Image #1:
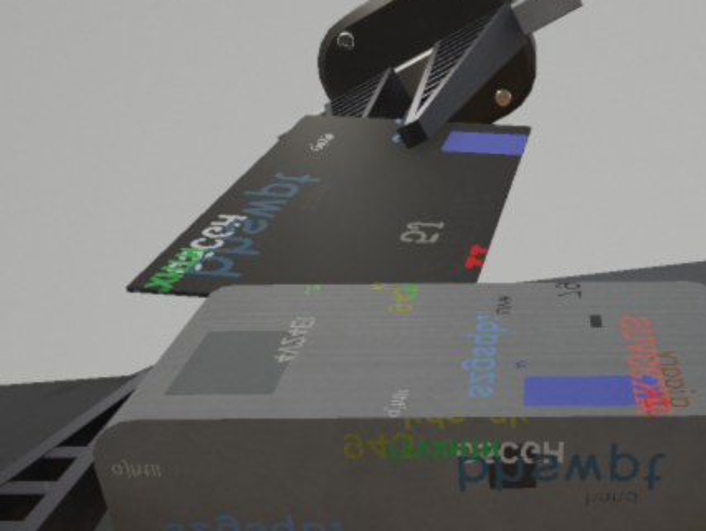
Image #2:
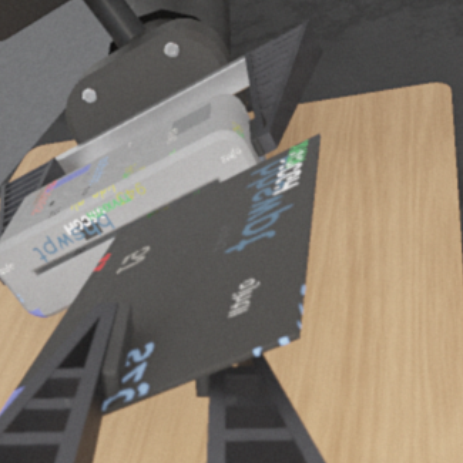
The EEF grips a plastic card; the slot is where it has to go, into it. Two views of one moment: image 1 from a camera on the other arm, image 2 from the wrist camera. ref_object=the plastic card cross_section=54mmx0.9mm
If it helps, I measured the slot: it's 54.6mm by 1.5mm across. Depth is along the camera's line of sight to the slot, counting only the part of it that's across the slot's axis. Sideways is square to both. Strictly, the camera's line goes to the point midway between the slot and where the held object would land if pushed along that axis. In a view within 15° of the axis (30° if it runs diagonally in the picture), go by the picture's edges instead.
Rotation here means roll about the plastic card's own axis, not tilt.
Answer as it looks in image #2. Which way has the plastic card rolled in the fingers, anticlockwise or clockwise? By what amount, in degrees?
28° anticlockwise

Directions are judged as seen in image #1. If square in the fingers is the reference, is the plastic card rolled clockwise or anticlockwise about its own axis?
clockwise

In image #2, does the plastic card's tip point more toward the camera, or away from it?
away

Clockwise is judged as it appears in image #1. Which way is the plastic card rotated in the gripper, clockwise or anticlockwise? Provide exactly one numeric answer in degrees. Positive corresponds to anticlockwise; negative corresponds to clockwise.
-28
